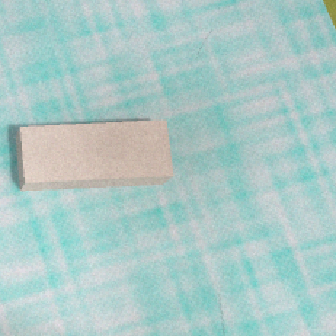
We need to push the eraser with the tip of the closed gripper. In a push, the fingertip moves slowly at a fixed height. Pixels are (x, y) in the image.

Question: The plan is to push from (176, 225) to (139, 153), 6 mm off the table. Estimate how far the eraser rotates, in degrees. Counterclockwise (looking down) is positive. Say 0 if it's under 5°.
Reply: 27
